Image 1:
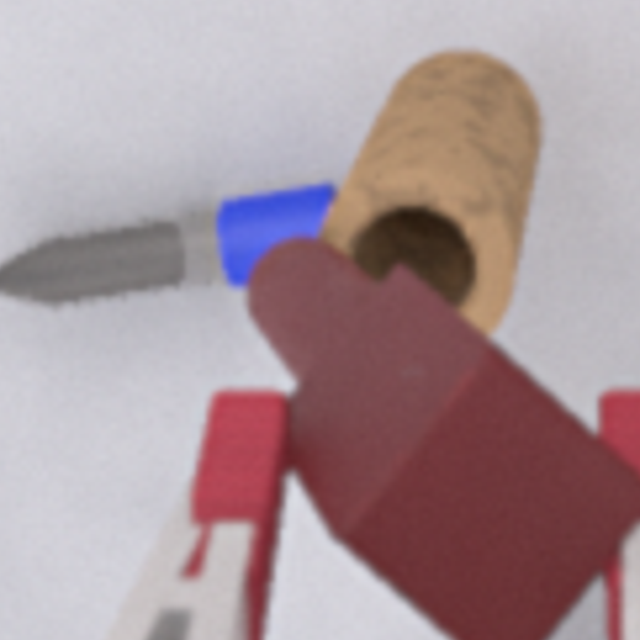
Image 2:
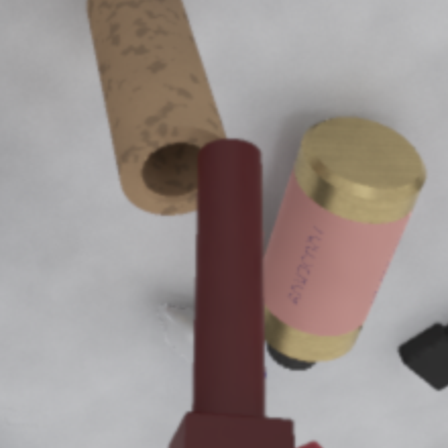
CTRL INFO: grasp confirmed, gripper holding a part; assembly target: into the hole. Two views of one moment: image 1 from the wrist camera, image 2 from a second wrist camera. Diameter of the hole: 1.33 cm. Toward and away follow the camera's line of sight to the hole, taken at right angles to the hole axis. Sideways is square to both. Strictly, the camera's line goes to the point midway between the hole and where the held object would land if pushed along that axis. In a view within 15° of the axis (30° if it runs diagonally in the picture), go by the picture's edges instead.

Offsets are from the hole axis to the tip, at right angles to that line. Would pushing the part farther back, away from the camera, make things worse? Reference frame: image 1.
Yes

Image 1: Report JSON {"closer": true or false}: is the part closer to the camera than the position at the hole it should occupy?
{"closer": false}

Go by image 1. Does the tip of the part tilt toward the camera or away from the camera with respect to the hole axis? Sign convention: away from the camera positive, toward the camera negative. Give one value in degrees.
14

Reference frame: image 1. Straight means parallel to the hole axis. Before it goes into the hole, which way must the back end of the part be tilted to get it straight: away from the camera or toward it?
The back end must be tilted 14° away from the camera.

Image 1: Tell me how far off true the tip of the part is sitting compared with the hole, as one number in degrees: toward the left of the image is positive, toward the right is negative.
14°

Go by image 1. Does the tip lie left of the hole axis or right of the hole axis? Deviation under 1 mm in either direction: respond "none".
Left

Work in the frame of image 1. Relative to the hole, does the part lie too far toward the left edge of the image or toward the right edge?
It lies too far toward the left edge.
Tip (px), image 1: (300, 291)
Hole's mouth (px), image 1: (413, 269)
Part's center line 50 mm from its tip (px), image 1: (402, 405)
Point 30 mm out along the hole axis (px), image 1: (377, 372)
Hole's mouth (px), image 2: (177, 172)
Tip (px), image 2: (230, 156)
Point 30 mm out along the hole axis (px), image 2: (207, 290)
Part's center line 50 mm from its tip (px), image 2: (228, 427)
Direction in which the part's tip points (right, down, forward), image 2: [0.01, -0.85, 0.52]
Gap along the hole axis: 5 mm
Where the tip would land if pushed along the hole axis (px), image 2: (224, 138)
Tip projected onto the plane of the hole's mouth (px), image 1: (308, 275)

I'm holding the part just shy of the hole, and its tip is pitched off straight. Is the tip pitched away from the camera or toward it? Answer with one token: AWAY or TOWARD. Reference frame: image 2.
TOWARD

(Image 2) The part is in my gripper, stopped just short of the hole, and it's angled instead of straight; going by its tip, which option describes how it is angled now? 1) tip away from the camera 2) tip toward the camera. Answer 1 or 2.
2
